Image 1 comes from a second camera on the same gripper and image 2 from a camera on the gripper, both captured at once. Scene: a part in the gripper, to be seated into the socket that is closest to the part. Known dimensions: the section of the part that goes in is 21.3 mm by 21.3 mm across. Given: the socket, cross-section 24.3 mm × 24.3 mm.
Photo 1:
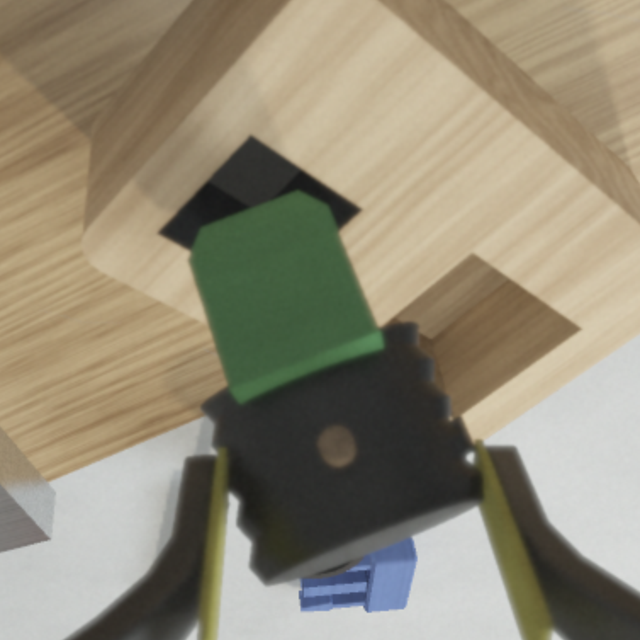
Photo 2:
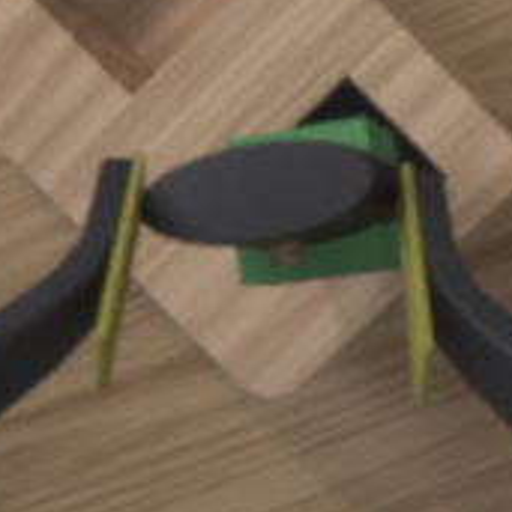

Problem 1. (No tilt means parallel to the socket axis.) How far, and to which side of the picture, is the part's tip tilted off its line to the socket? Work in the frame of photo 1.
11° to the left

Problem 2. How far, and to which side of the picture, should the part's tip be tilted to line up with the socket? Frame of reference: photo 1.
11° to the right

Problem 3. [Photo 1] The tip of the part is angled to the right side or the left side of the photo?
It is angled to the left side.

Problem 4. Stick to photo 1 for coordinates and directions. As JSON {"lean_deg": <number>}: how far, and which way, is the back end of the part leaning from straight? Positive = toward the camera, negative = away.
{"lean_deg": -18}

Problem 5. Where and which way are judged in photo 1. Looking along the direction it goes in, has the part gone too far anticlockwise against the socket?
No

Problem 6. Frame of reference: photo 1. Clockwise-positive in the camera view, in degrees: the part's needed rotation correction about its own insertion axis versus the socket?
-34°

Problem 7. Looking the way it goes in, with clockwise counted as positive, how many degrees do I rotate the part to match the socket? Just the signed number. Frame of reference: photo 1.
-34

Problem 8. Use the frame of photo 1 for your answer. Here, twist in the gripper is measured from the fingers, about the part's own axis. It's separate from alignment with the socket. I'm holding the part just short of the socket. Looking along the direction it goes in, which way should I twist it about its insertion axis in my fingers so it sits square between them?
Clockwise

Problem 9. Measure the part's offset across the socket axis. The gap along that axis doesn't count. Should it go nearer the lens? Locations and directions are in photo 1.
No
